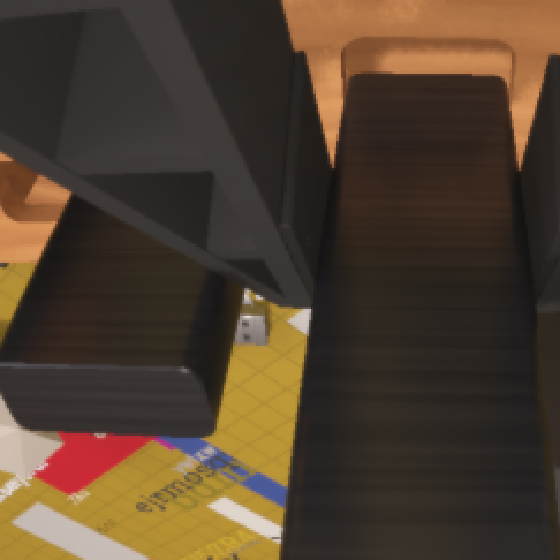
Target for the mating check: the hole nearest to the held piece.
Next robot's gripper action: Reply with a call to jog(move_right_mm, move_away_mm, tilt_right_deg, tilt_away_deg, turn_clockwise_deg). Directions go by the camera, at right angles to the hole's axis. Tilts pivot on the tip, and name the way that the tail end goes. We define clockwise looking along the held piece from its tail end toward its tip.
jog(0.1, -0.9, 0, 0, 0)
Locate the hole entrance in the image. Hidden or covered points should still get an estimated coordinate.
(427, 78)
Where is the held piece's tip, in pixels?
(426, 105)
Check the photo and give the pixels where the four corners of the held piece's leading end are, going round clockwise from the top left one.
(345, 72), (508, 74), (503, 138), (349, 136)
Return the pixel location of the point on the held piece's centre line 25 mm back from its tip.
(425, 215)
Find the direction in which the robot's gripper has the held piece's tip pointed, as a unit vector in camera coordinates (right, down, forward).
[0.01, -0.73, 0.68]
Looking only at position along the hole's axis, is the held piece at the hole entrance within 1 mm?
no
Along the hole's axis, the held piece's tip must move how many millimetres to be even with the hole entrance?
6.2 mm
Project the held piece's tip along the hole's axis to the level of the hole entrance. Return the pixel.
(426, 83)
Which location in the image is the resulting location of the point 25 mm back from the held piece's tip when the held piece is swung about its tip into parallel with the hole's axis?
(425, 215)
